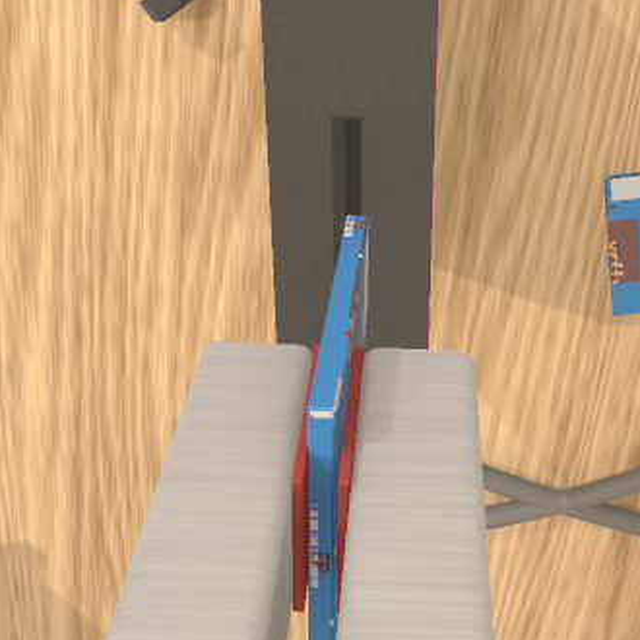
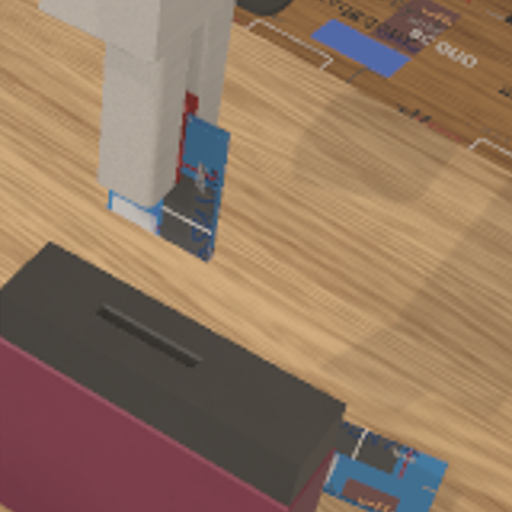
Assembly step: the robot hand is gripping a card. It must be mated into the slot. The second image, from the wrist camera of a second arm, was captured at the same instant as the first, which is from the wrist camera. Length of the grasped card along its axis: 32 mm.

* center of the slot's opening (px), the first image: x=349, y=215
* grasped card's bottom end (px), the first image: x=356, y=323
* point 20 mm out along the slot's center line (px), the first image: x=337, y=296
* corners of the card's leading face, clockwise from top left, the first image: x=347, y=214, x=369, y=215, x=364, y=422, x=344, y=421
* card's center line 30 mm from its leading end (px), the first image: x=324, y=523
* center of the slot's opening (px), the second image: x=147, y=335
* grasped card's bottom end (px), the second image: x=159, y=232
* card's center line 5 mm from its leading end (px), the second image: x=161, y=214
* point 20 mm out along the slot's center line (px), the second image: x=155, y=271
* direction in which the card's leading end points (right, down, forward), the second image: [-0.01, 0.63, 0.78]
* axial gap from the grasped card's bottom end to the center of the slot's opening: 28.0 mm
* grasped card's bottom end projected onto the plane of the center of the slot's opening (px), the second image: x=147, y=325
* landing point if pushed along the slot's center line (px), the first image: x=369, y=204
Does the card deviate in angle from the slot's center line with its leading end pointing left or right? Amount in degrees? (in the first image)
right, 1°
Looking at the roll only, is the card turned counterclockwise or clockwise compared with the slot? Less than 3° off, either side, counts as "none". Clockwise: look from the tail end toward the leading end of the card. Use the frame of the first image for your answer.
none
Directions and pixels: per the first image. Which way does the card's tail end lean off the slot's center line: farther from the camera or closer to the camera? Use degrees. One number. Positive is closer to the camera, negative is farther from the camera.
0
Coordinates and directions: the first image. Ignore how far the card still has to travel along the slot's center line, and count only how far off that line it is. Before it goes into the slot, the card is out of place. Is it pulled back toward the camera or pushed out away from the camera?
Pulled back
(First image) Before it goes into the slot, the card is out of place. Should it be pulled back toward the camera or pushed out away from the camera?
Pushed out
